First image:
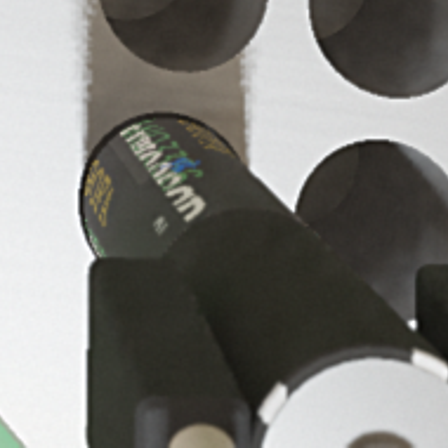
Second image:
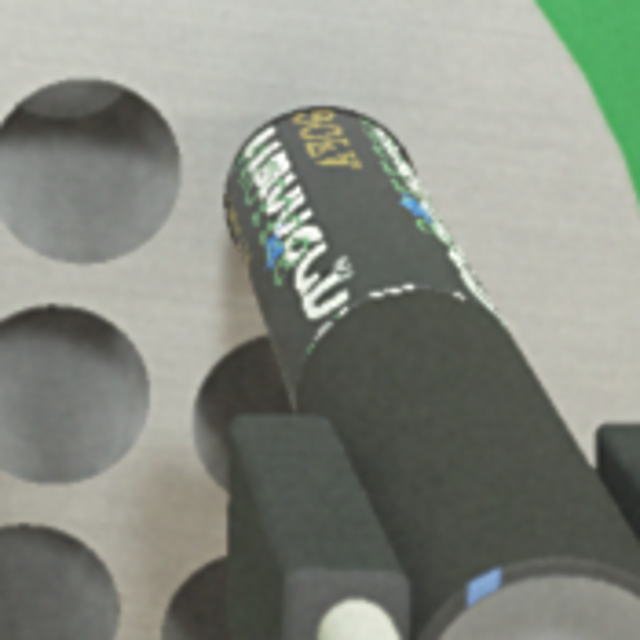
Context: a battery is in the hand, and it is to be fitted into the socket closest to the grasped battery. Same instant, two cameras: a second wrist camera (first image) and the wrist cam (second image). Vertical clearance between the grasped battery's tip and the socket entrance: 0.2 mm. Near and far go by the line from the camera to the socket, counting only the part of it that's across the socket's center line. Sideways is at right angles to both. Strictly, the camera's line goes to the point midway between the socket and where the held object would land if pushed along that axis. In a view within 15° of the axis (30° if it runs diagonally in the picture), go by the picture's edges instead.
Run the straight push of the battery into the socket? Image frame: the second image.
Yes. It's lined up and straight, so push it straight in.
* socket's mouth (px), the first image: (165, 204)
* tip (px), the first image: (166, 205)
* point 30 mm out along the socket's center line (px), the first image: (238, 301)
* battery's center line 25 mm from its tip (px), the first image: (225, 284)
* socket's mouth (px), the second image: (321, 199)
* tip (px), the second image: (320, 199)
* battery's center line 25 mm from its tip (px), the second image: (384, 337)
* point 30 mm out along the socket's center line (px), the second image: (401, 371)
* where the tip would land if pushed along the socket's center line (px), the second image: (319, 198)
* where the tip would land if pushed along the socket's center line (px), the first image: (166, 205)
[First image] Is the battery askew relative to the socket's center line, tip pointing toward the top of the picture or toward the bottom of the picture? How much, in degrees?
0°
